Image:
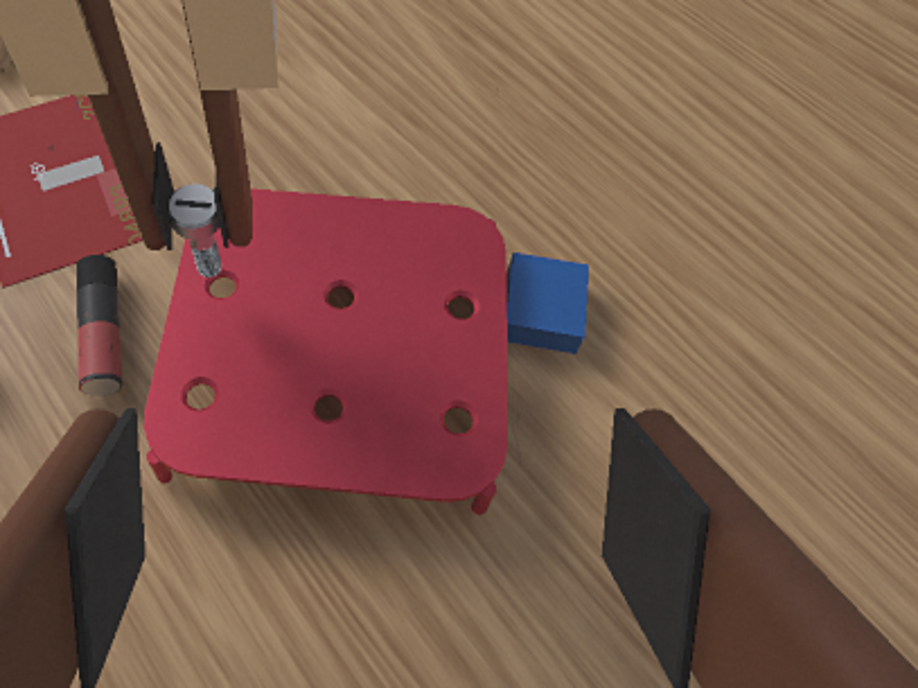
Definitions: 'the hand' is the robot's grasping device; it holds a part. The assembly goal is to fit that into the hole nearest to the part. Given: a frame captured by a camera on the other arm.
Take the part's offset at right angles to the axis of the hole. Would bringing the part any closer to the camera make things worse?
Yes
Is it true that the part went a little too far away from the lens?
No
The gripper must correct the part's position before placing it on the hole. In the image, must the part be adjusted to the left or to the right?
To the right
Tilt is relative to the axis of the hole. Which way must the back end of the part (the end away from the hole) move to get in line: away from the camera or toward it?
Away from the camera
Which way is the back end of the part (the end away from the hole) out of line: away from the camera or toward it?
Toward it
